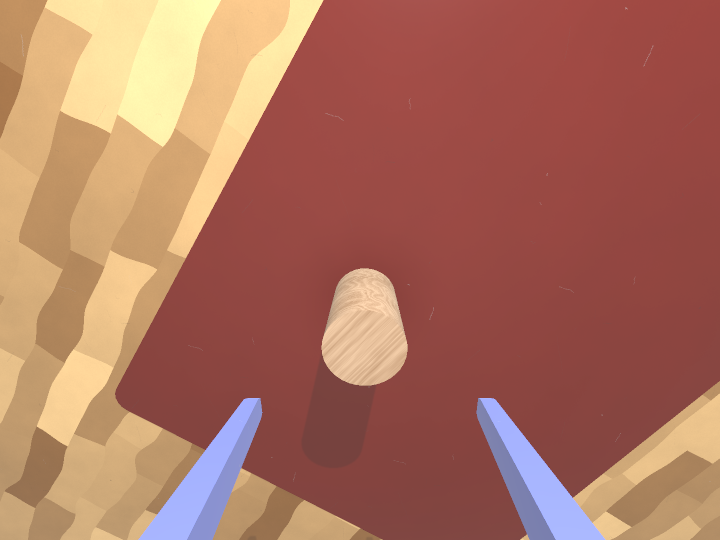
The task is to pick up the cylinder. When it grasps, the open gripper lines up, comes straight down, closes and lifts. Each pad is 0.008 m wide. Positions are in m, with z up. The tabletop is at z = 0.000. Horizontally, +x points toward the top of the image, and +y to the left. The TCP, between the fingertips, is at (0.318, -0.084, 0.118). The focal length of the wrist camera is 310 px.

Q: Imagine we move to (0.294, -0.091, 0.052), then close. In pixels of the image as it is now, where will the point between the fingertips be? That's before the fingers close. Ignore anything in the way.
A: (379, 360)

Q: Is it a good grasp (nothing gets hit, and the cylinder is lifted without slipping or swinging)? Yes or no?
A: No
